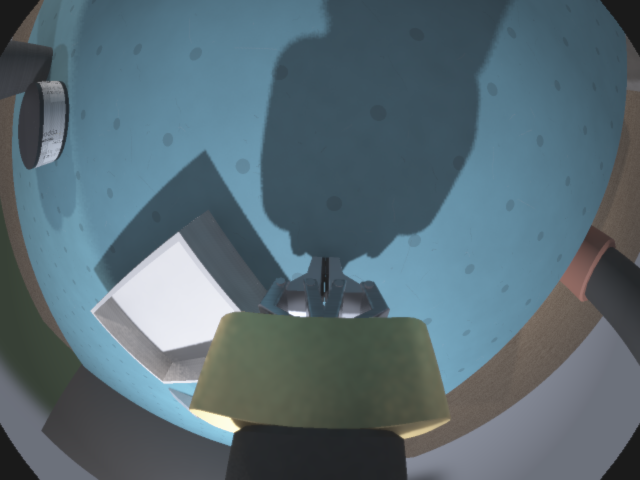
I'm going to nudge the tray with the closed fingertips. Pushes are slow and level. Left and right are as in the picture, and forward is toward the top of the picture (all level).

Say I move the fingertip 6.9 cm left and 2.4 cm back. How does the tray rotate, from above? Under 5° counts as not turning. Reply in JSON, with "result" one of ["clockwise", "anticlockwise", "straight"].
{"result": "straight"}
